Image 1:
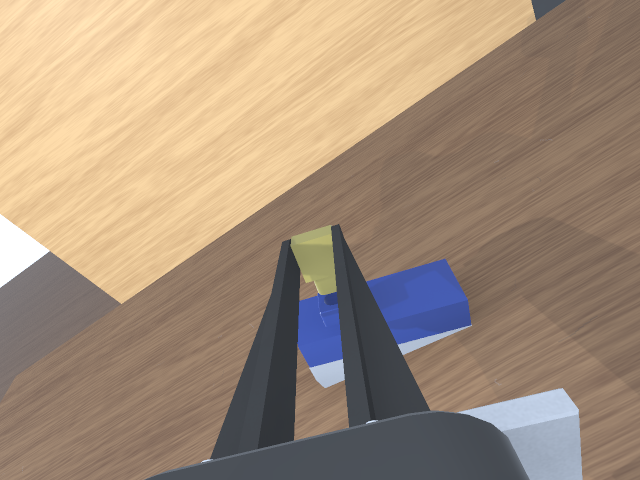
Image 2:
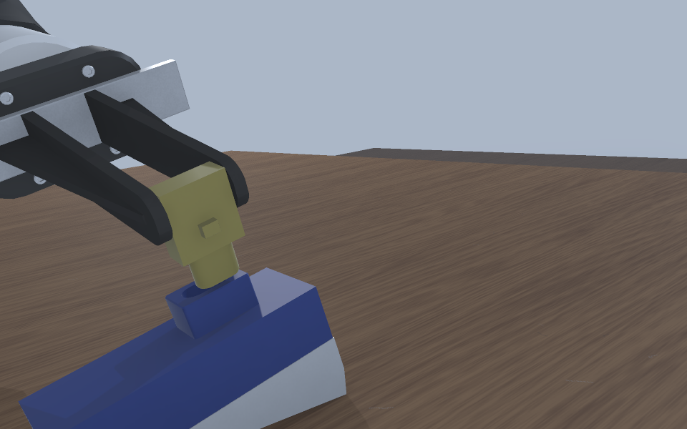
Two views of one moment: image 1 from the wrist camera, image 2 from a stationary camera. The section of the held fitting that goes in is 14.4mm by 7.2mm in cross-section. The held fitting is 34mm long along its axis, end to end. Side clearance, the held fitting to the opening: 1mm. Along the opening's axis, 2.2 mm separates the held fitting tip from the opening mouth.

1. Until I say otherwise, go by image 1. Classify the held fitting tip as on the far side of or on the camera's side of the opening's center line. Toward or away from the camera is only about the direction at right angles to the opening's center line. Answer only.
Far side
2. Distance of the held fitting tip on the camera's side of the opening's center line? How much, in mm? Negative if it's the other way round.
-5.1
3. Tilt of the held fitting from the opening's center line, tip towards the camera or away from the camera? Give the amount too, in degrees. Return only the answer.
7.8° towards
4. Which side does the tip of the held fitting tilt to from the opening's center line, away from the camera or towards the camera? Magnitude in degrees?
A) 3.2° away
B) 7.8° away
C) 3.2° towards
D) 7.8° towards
D
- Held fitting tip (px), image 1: [331, 289]
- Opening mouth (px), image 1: [339, 296]
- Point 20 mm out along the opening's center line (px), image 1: [327, 268]
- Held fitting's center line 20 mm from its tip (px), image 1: [319, 258]
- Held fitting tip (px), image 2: [218, 277]
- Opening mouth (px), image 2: [206, 284]
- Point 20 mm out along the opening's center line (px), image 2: [183, 226]
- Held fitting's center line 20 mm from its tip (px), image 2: [199, 220]
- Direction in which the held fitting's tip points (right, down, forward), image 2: [0.20, 0.88, 0.43]
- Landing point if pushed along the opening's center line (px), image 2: [220, 283]
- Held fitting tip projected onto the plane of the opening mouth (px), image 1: [332, 292]
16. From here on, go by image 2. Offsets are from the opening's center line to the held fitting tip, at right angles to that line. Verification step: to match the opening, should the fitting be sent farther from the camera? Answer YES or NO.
YES
